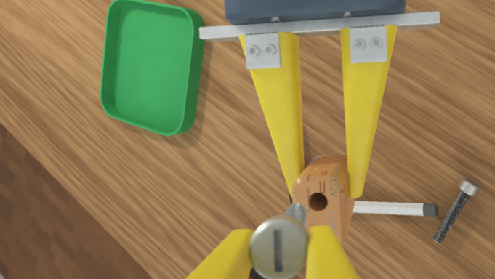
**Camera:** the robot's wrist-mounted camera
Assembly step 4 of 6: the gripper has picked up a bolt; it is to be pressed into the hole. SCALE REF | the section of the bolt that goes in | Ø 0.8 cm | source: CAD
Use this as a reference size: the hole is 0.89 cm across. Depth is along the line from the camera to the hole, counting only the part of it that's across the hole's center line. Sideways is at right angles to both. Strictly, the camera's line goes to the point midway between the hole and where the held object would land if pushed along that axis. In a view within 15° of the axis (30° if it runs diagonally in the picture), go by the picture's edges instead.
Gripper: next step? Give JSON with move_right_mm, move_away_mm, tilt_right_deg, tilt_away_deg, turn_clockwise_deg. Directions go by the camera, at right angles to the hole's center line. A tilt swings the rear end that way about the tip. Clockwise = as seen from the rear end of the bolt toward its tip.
{"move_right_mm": 5.3, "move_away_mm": 1.1, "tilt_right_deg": -2, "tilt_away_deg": 14, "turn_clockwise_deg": 0}
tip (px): (296, 213)
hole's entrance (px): (318, 201)
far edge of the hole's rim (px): (313, 210)
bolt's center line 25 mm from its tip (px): (290, 226)
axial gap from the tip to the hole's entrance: 24 mm
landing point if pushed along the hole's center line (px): (309, 193)
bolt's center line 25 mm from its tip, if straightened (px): (278, 240)
